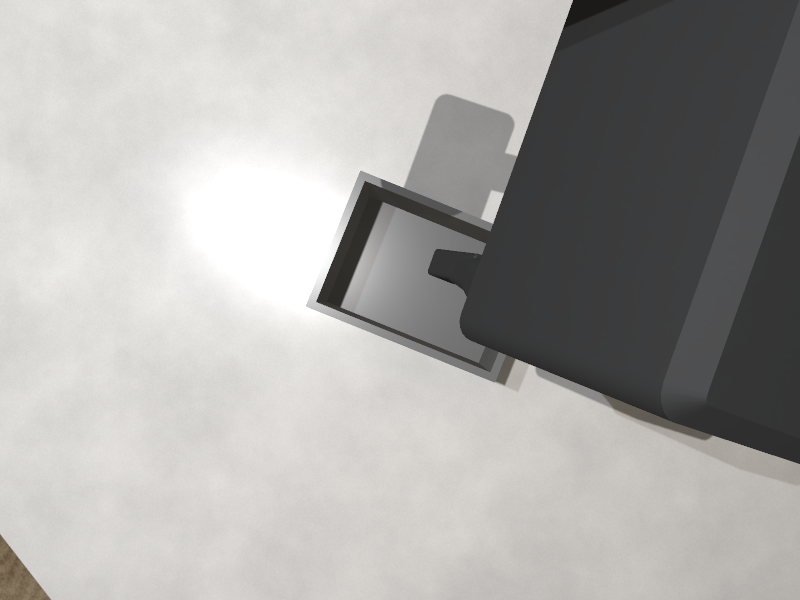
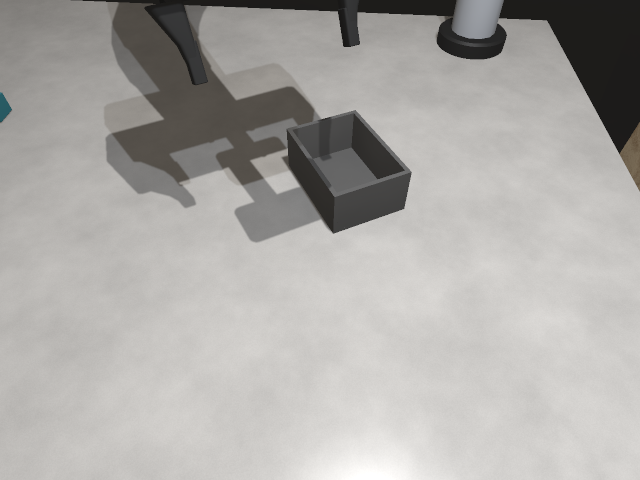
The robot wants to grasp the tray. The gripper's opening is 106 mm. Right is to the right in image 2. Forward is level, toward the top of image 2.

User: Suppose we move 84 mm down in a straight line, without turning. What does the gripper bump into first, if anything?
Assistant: Nothing
